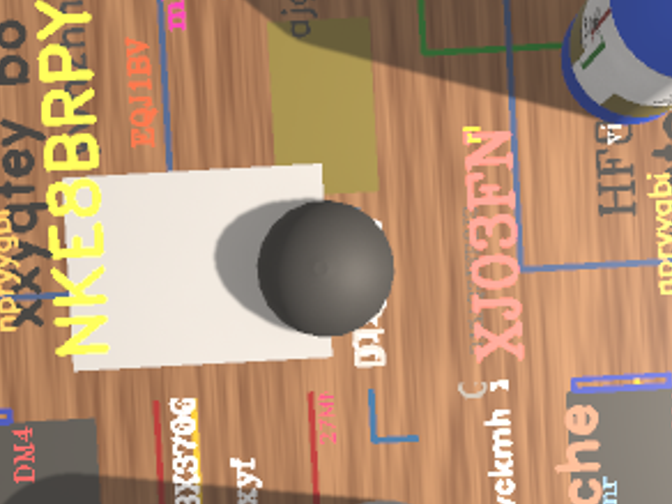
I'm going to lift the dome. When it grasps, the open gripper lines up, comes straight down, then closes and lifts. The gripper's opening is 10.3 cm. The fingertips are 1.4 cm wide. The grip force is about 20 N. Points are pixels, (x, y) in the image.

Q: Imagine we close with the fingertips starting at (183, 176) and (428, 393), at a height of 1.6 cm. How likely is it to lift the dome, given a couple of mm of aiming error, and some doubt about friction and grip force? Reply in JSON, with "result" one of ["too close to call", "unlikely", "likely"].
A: {"result": "unlikely"}
